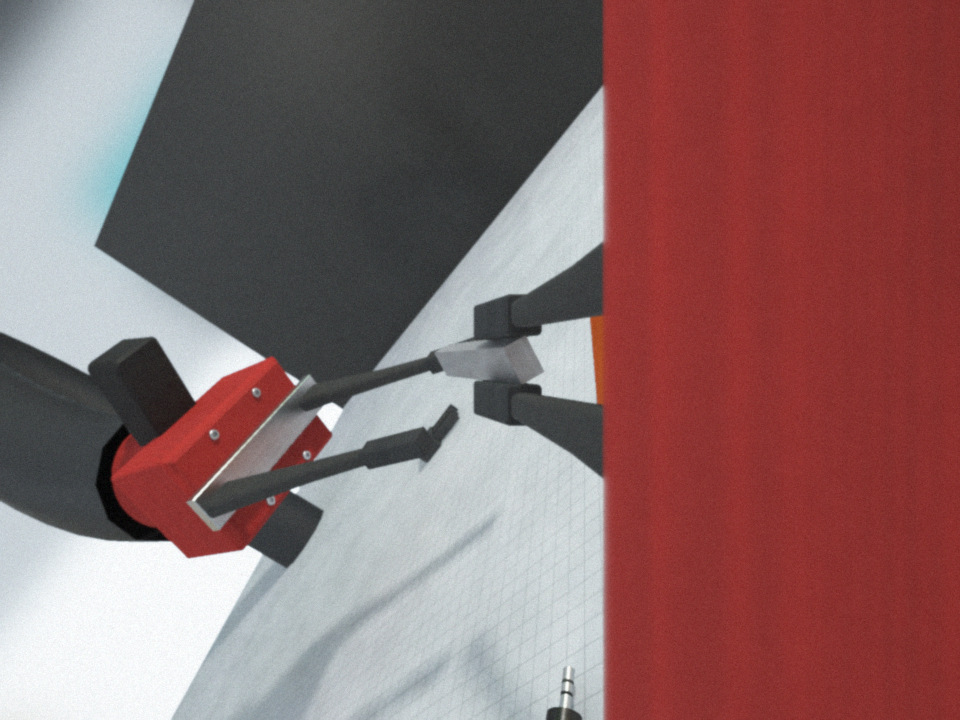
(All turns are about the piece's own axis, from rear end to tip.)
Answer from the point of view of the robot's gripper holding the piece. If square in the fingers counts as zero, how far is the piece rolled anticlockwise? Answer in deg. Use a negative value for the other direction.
+29
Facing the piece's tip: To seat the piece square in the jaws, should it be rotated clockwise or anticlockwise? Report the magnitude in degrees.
29° anticlockwise
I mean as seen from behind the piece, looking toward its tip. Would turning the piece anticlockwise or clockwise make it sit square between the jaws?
clockwise
